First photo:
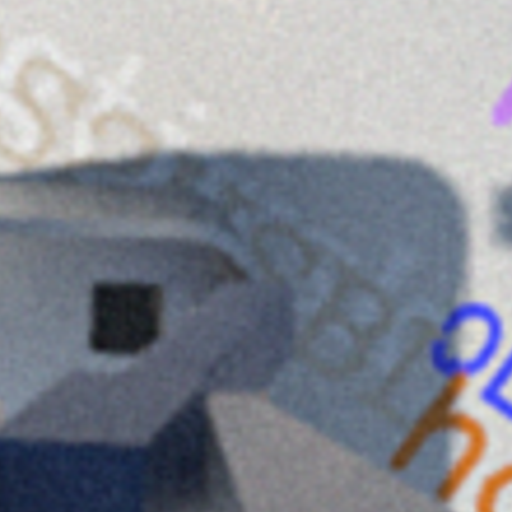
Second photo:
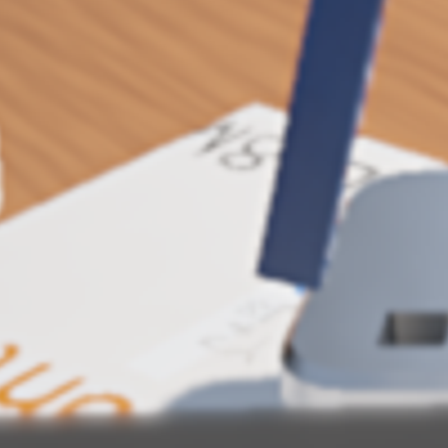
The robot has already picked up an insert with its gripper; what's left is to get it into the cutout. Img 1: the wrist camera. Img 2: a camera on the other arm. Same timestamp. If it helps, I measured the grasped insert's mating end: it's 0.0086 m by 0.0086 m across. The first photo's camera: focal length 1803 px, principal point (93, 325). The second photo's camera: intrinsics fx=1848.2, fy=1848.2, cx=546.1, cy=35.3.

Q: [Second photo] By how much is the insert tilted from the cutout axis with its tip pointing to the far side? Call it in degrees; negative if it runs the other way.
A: 4
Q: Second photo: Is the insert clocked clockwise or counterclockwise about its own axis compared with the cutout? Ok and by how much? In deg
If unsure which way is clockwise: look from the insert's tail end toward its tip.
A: counterclockwise, 3°
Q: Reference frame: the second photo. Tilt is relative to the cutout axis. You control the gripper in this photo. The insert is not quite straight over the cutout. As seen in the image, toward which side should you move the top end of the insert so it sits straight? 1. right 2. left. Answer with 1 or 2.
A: 2
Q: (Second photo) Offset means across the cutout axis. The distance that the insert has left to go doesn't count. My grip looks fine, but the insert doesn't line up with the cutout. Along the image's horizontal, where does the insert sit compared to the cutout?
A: To the left of it.
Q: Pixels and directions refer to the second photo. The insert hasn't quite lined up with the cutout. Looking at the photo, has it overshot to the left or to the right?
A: It has overshot to the left.
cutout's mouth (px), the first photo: (127, 319)
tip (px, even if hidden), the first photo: (258, 318)
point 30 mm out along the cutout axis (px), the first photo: (137, 376)
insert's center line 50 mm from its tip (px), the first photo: (158, 423)
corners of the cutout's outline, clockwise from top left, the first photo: (91, 281), (166, 283), (163, 356), (88, 354)
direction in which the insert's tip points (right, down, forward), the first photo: [0.26, -0.19, 0.95]
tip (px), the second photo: (291, 270)
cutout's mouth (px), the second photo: (416, 328)
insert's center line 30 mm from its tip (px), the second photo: (336, 56)
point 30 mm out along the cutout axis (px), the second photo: (397, 113)
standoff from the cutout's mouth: 9.6 mm
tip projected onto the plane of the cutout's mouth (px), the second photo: (299, 337)
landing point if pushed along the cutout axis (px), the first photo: (249, 302)
